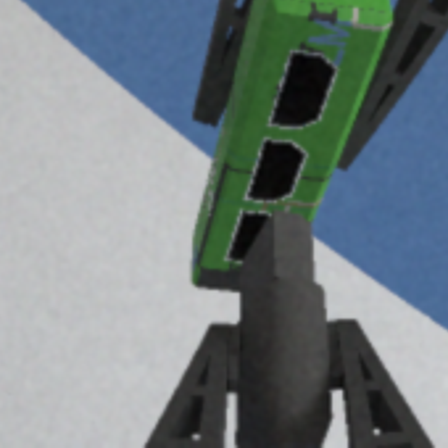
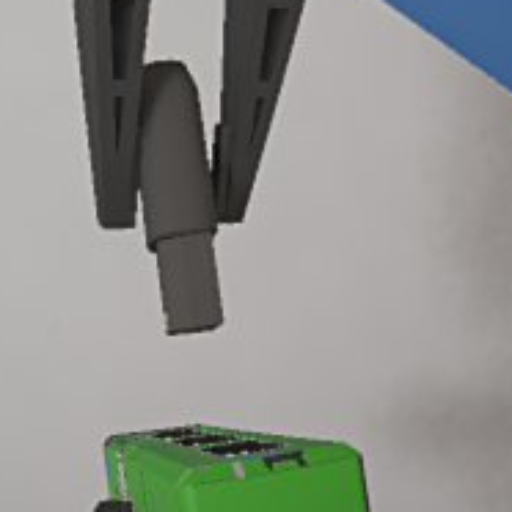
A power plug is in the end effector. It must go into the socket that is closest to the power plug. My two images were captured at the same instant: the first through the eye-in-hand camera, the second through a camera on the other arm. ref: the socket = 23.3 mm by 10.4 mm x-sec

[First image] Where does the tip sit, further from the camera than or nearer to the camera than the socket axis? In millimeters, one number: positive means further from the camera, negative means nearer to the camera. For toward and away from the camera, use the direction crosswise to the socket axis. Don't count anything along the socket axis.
-2.1
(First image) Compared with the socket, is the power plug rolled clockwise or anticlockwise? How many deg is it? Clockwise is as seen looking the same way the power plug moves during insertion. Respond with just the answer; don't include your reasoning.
7° clockwise
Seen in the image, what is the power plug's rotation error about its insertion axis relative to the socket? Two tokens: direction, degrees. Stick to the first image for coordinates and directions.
clockwise 7
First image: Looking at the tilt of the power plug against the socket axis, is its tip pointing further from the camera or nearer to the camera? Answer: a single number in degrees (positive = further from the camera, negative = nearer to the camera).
0
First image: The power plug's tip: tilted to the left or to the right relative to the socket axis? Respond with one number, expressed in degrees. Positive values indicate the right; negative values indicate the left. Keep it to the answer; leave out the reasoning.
0
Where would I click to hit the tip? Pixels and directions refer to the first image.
(277, 241)
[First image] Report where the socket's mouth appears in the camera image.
(276, 172)
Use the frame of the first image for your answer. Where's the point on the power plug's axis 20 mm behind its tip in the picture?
(279, 317)
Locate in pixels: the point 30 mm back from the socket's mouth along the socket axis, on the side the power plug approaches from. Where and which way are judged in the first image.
(279, 276)
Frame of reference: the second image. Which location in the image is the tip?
(193, 331)
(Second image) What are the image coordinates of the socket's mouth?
(202, 440)
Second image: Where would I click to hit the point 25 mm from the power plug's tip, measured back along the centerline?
(177, 207)
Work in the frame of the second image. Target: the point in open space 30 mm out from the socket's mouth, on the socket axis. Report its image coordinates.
(183, 291)
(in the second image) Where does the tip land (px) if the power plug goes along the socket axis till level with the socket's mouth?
(208, 440)
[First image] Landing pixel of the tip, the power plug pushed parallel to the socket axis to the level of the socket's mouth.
(275, 167)
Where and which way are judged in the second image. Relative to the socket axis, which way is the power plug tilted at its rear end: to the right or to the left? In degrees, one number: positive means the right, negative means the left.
0
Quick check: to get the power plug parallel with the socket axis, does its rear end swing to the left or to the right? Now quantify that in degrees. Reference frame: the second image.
0°
